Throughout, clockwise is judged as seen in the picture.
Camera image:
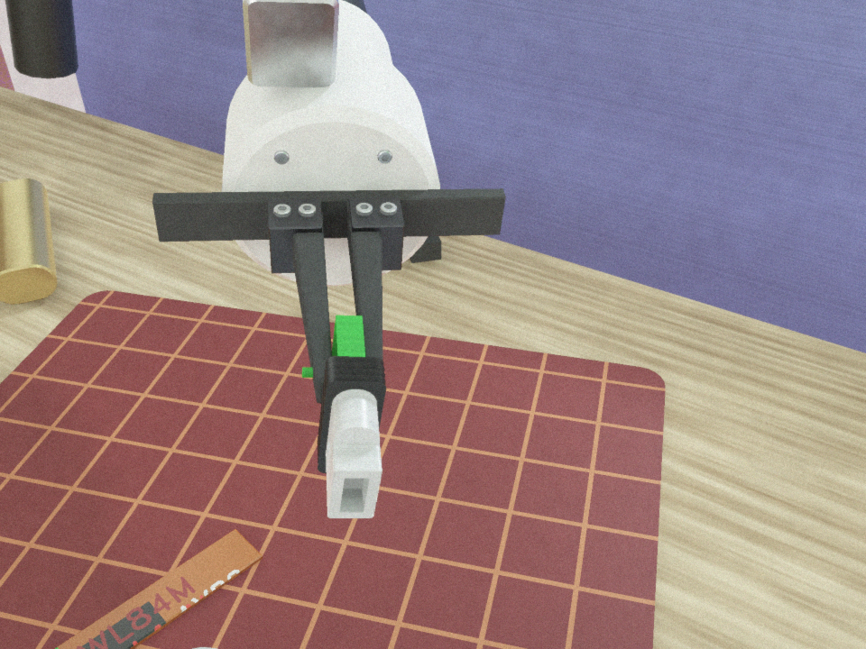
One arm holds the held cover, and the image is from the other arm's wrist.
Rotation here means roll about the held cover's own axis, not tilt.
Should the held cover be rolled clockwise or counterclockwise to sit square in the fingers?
Counterclockwise
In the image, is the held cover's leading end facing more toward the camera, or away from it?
Toward
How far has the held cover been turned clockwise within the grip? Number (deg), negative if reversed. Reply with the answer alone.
+5
